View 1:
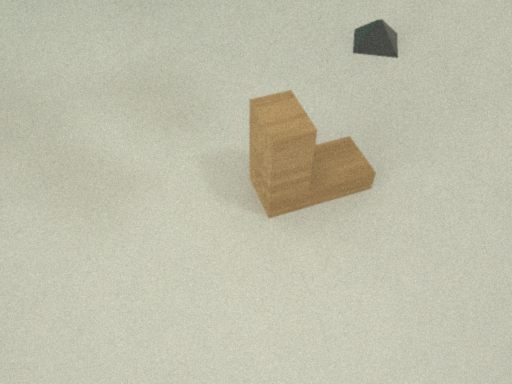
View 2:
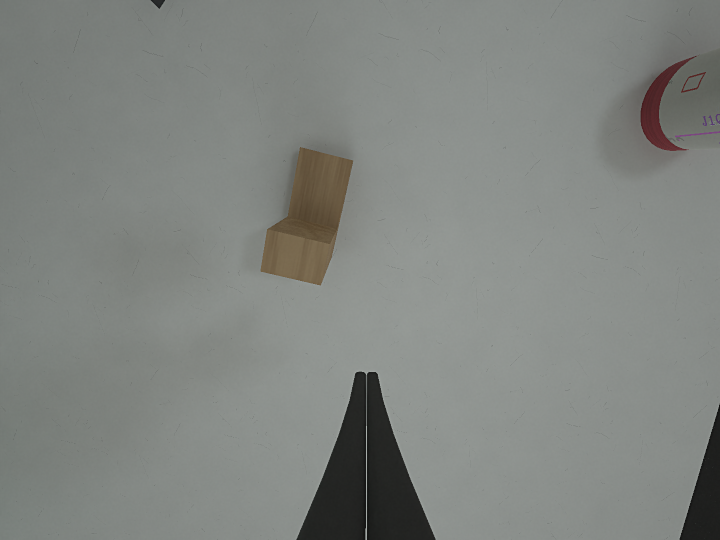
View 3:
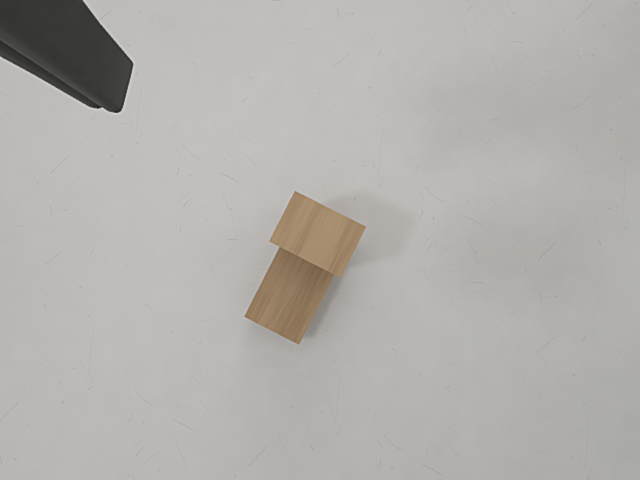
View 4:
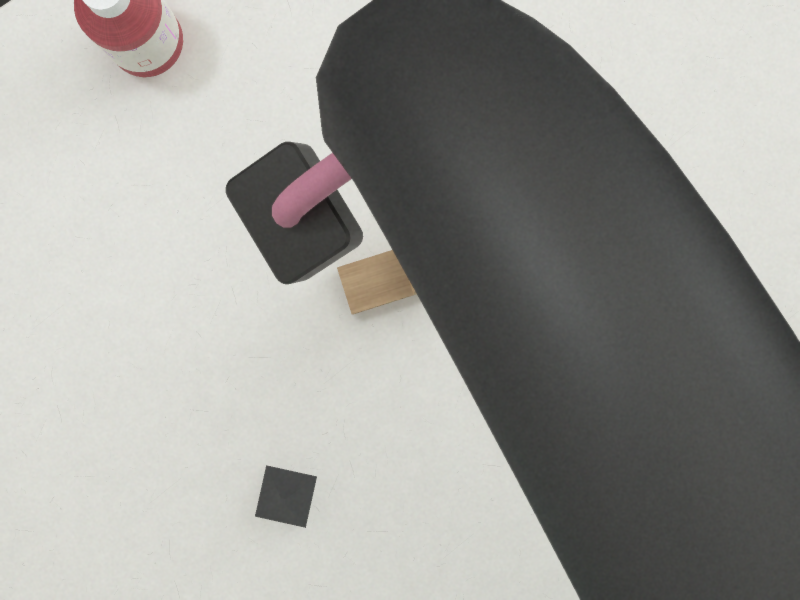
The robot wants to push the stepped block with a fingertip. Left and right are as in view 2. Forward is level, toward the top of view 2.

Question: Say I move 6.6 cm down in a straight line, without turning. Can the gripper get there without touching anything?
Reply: Yes.
